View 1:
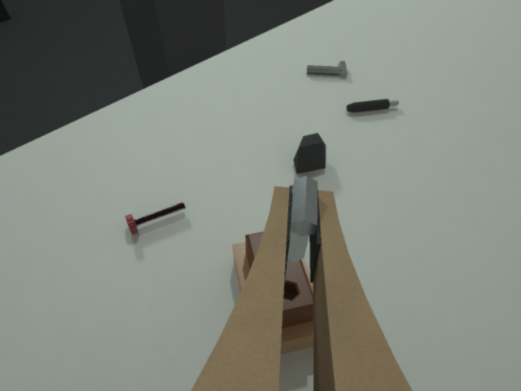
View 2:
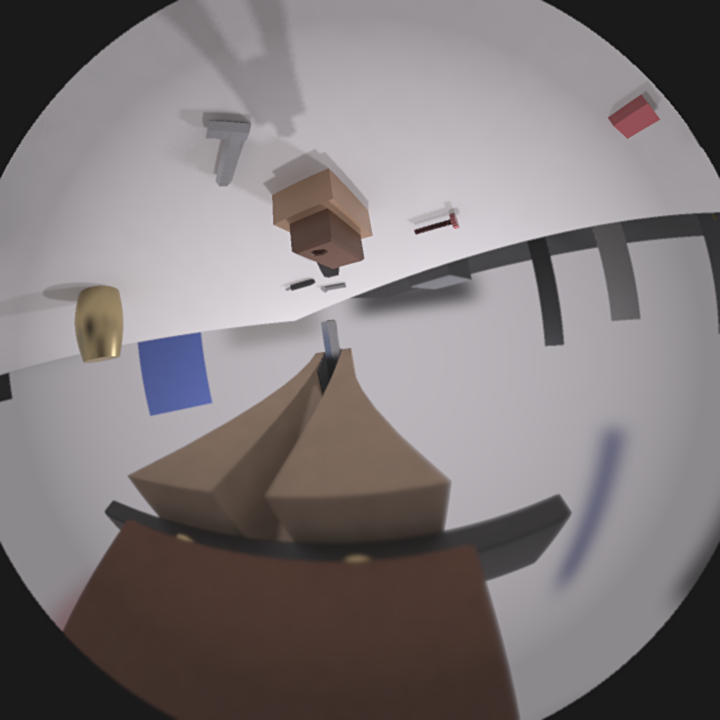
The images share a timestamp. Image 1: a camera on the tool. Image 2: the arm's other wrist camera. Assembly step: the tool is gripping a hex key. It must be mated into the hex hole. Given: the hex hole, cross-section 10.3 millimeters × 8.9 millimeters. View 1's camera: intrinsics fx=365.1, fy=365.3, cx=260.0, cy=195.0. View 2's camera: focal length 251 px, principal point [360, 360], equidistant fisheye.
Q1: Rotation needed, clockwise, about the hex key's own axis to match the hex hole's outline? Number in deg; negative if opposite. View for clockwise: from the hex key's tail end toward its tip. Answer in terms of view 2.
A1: -19

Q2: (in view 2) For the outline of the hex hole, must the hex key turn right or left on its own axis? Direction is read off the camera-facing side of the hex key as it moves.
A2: left

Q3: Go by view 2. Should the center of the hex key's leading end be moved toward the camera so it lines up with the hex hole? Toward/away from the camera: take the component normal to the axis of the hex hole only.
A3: no

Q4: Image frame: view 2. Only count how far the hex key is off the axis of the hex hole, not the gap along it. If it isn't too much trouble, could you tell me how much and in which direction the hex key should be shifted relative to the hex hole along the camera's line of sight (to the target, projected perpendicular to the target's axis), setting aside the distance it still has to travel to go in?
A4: 3 mm away from the camera
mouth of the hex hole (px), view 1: [289, 290]
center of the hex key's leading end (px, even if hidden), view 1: [294, 252]
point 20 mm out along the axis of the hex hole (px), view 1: [292, 272]
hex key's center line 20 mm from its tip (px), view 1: [299, 226]
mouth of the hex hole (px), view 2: [318, 252]
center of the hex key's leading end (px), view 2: [328, 320]
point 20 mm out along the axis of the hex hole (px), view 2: [322, 283]
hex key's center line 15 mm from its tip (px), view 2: [332, 346]
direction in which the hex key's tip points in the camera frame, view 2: [-0.14, -0.99, -0.07]
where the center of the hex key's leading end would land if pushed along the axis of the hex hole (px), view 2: [319, 251]
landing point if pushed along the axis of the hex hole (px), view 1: [287, 295]

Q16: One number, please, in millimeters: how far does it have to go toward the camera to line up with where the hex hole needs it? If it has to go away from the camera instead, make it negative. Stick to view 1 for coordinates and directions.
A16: -3 mm
